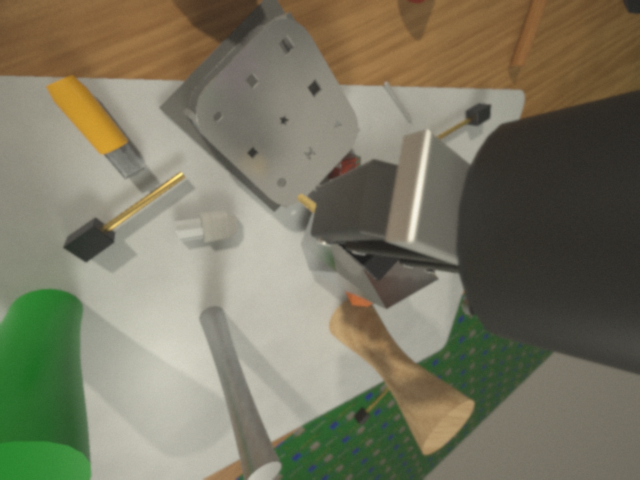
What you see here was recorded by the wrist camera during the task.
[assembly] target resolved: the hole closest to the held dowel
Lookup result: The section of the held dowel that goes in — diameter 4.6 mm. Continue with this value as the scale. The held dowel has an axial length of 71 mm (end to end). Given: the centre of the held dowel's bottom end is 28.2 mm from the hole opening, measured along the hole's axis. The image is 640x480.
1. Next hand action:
It's lined up and straight, so guide it straight in.
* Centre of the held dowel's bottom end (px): (301, 197)
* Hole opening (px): (281, 182)
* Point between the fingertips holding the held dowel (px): (346, 233)
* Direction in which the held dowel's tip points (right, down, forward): [-0.49, -0.43, 0.76]
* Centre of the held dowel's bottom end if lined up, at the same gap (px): (301, 197)
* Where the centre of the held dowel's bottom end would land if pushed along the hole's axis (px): (281, 182)
